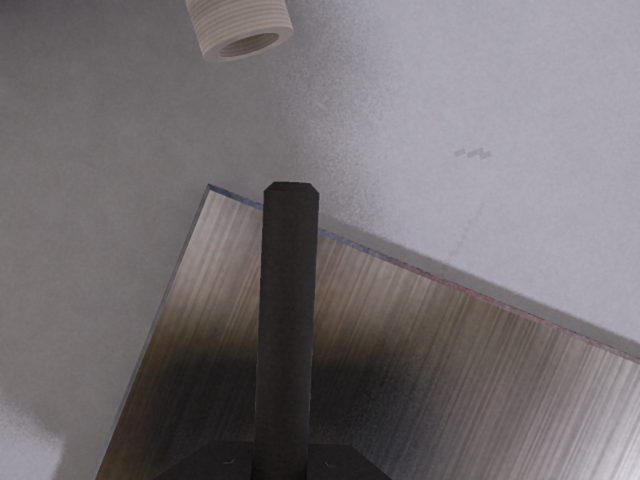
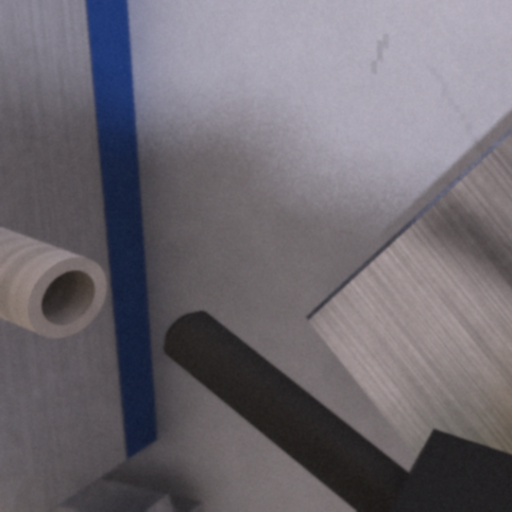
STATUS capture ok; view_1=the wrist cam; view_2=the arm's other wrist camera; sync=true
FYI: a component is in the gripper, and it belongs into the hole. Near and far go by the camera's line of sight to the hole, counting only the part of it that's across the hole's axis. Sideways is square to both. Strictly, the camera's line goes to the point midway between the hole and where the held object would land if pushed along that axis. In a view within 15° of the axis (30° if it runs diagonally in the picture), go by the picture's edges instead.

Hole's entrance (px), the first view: [248, 45]
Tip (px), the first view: [292, 182]
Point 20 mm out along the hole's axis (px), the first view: [322, 280]
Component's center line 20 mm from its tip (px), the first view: [282, 415]
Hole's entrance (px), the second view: [69, 297]
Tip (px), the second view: [180, 327]
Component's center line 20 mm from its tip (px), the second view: [356, 470]
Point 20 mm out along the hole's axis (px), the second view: [244, 366]
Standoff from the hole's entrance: 11.5 mm
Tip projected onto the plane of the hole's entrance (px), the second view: [85, 291]
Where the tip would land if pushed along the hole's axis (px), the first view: [250, 49]

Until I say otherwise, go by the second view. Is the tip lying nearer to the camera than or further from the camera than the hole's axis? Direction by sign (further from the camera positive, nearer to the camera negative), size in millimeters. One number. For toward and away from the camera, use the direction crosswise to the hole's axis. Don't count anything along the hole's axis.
+1.2

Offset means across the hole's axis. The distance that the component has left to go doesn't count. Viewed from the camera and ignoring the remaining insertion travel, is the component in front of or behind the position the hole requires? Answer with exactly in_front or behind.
behind

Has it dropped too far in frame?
No

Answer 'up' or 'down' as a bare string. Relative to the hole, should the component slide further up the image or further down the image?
down

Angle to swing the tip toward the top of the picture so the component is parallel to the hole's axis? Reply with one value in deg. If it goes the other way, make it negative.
-16

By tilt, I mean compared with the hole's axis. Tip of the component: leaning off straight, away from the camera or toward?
Toward
